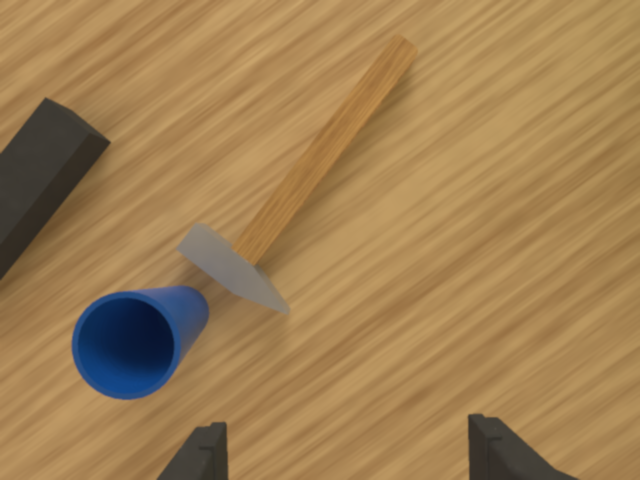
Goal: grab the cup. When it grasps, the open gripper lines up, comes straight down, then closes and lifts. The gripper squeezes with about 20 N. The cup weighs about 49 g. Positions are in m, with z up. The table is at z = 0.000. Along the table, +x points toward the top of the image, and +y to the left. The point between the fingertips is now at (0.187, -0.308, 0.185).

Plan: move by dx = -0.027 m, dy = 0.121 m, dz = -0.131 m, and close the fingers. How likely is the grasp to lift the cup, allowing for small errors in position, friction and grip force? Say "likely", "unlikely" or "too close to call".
unlikely
